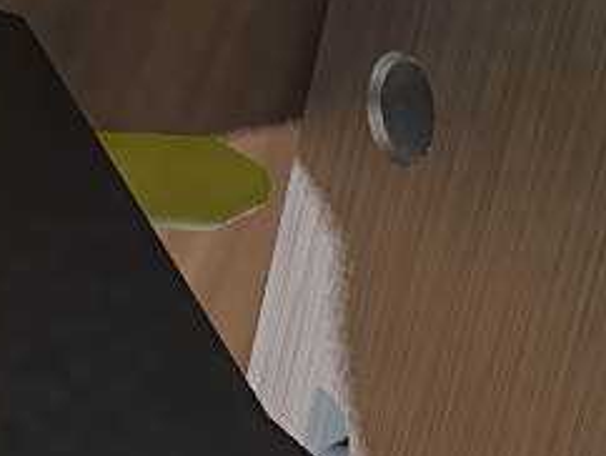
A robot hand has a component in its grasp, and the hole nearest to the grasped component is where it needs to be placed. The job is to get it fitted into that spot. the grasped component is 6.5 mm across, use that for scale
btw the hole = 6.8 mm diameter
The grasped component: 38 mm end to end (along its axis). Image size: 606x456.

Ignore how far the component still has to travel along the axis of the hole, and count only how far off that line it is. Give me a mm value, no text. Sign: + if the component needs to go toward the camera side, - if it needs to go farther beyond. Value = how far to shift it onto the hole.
3.0
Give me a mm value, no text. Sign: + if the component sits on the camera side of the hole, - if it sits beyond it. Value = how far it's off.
-3.0
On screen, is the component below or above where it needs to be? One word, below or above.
below
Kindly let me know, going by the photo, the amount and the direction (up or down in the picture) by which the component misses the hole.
Down, 4.4 mm
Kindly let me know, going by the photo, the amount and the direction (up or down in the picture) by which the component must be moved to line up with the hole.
Up, 4.4 mm
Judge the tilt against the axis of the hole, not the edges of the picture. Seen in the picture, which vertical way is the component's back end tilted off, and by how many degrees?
Up, 8°
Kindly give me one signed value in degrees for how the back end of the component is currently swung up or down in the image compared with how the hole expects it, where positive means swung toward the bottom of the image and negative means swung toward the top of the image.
-8°
